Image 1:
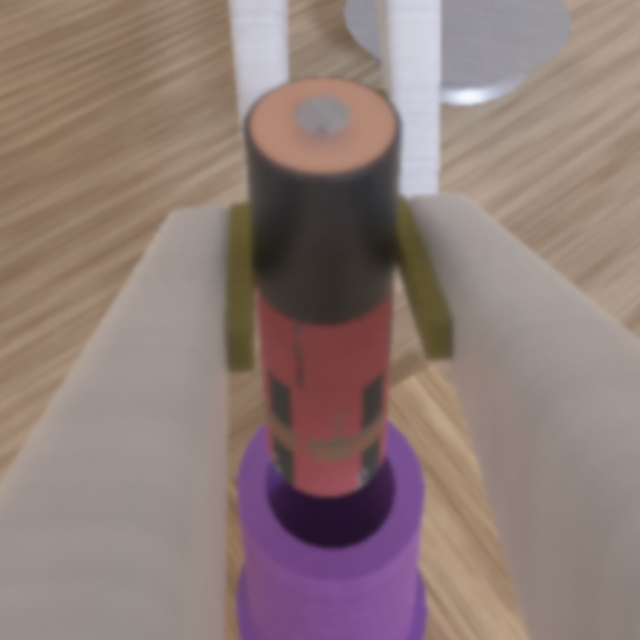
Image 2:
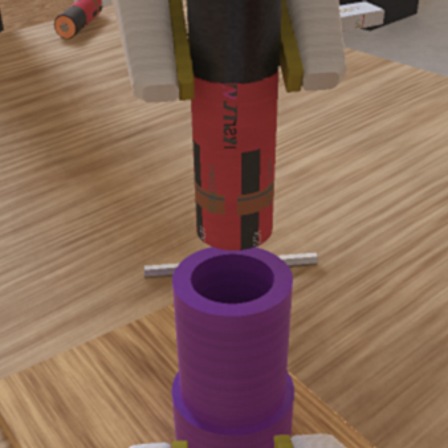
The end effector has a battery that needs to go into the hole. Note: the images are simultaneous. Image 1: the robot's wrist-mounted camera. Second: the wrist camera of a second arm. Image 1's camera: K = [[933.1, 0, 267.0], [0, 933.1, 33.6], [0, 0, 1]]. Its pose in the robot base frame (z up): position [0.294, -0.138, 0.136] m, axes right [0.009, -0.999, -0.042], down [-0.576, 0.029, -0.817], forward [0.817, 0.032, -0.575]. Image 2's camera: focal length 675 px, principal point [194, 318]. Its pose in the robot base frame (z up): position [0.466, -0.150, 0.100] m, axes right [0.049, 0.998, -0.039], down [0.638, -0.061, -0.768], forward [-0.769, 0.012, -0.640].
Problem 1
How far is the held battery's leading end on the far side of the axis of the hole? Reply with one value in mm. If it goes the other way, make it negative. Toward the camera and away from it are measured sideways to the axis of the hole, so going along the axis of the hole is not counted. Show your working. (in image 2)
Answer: Image 2: tip at [234, 230], hole at [232, 277]
Image 1: tip at [326, 439], hole at [330, 482]
Let g be the gap along the axis, d the offset away from image 2's camera, and s the offset to the right in image 2
s ≈ 0.4 mm
In image 2 it looks 8.8 mm out along the axis: 0.81 g + 0.59 d = 8.8
In image 1 it looks 4.7 mm out along the axis: 0.49 g - 0.87 d + 0.05 s = 4.7
Solving: g = 10.5 mm, d = 0.5 mm
Answer: 0.5
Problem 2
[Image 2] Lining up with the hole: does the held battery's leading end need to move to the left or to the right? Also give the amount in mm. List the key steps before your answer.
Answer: Tip at [234, 230], hole at [232, 277]
Gap along the axis ≈ 10.6 mm
Pushed straight in, it lands at [234, 276]
Its miss has a component of 2.2 px to the right
Scale that way ≈ 5.06 px/mm
Offset = 2.2 / 5.06 = 0.4 mm
Answer: Left, 0.4 mm
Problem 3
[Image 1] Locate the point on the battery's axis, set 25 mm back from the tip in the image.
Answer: [324, 304]
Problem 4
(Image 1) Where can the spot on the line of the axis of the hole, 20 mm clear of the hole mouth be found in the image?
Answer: [329, 388]
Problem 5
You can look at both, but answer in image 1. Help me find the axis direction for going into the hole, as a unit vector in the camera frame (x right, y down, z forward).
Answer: [0.04, 0.82, 0.58]
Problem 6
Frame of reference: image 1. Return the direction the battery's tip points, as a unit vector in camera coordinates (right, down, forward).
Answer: [0.04, 0.82, 0.57]
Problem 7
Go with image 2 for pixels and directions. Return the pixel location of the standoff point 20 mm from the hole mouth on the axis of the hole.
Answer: [231, 187]
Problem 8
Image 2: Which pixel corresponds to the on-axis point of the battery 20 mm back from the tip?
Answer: [234, 130]
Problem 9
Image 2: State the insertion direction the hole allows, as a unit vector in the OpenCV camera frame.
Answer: [0.04, 0.77, 0.64]
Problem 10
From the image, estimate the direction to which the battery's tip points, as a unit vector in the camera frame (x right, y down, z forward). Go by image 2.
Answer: [0.04, 0.77, 0.64]
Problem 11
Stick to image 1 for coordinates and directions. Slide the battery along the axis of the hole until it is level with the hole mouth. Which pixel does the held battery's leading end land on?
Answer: [326, 486]
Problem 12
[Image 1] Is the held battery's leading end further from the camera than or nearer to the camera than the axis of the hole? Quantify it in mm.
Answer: Nearer, 0.5 mm
